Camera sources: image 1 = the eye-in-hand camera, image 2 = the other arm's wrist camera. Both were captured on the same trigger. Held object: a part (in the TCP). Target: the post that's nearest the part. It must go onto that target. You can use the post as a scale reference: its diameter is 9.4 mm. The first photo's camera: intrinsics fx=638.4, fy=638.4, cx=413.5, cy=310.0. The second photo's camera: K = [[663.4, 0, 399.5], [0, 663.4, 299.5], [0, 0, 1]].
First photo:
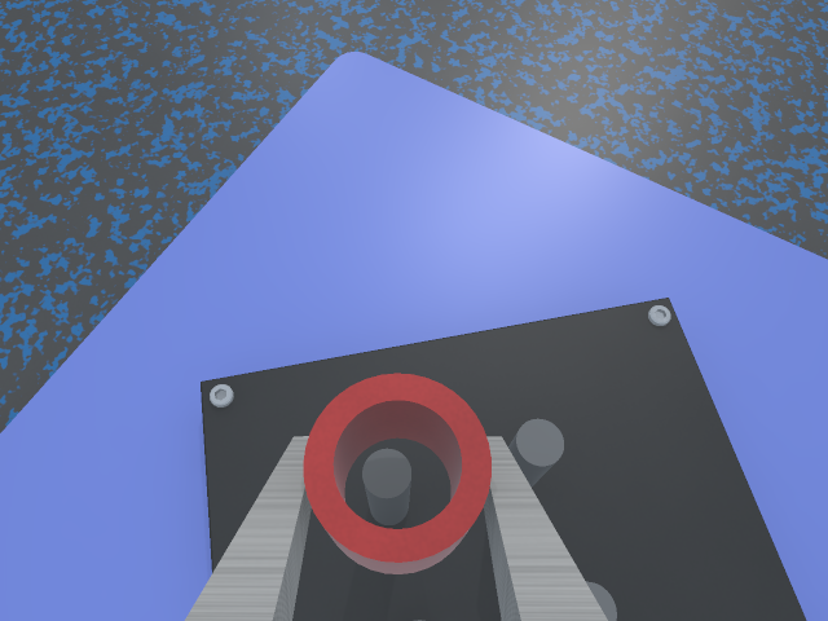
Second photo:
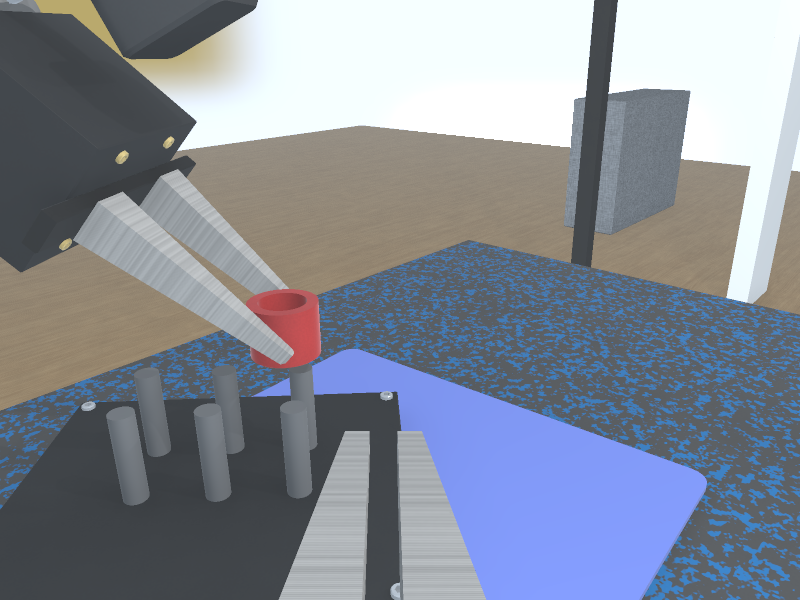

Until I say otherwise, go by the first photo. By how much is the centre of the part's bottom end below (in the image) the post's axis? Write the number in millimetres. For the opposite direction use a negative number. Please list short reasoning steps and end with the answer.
Bottom at x=398, y=490, post at x=387, y=473
Gap along the axis ≈ 7.5 mm
Pushed straight on, it lands at x=398, y=498
Its miss has a component of 25.0 px down in the image
Scale that way ≈ 5.38 px/mm
Offset = 25.0 / 5.38 = 4.6 mm
So: +4.6
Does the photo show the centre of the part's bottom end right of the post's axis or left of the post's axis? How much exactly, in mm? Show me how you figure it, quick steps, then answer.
Bottom at x=398, y=490, post at x=387, y=473
Gap along the axis ≈ 7.5 mm
Pushed straight on, it lands at x=398, y=498
Its miss has a component of 11.4 px right
Scale that way ≈ 5.29 px/mm
Offset = 11.4 / 5.29 = 2.2 mm
So: right, 2.2 mm
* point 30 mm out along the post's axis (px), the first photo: x=383, y=430
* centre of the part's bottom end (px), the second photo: x=286, y=352
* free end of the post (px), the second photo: x=300, y=367
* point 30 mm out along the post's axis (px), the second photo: x=295, y=298
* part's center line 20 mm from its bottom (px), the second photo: x=282, y=305
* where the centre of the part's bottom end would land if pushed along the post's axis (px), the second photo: x=287, y=369
